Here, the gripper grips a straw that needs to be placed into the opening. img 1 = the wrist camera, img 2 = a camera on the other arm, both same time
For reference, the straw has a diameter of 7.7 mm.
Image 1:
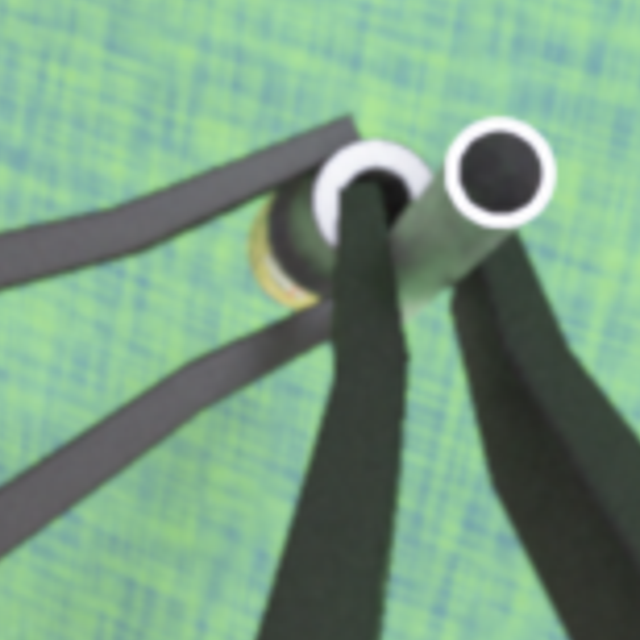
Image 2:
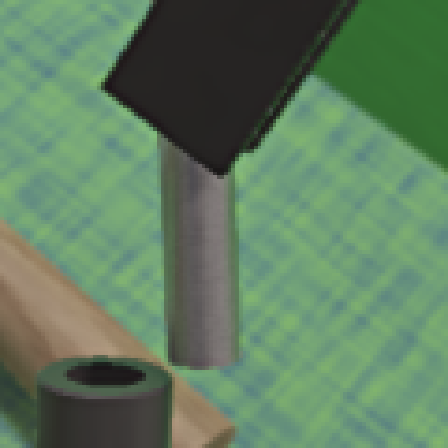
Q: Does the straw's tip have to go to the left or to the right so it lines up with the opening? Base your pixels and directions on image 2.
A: Left
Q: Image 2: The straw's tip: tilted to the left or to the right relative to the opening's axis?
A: Right
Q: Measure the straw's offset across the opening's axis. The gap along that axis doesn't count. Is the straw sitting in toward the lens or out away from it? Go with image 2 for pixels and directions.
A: in
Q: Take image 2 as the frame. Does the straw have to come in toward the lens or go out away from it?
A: out
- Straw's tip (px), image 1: (388, 293)
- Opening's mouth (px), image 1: (376, 202)
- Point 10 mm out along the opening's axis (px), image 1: (388, 194)
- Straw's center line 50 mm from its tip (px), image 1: (449, 227)
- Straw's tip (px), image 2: (204, 357)
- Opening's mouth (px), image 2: (105, 374)
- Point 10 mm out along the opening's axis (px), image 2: (108, 281)
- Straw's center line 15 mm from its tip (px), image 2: (199, 213)
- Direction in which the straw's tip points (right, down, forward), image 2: [0.07, 0.99, 0.15]
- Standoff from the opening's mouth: 0.0028 m
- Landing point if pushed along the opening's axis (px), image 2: (202, 384)
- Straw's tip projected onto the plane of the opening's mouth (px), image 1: (384, 294)
